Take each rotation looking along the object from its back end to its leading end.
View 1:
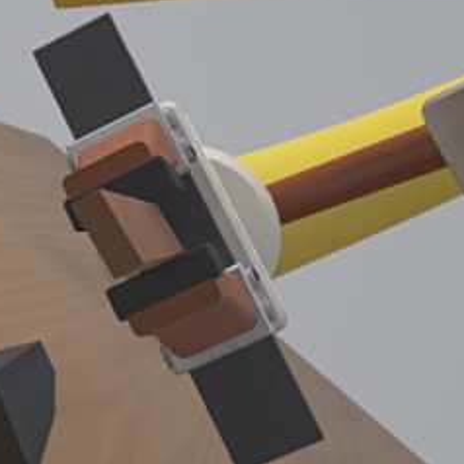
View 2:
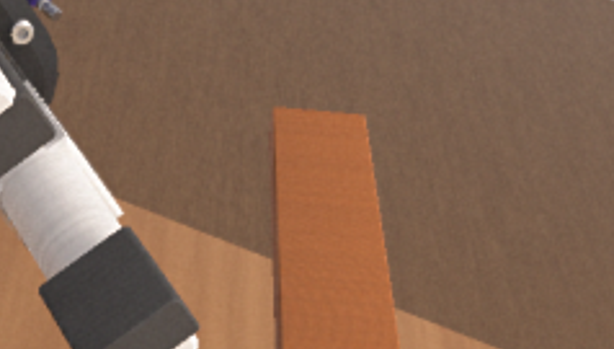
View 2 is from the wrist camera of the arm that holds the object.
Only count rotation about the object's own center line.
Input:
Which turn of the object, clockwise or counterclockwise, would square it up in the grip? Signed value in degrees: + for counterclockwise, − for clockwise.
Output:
5

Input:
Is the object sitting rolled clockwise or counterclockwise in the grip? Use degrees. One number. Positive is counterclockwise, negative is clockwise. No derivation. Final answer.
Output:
-5
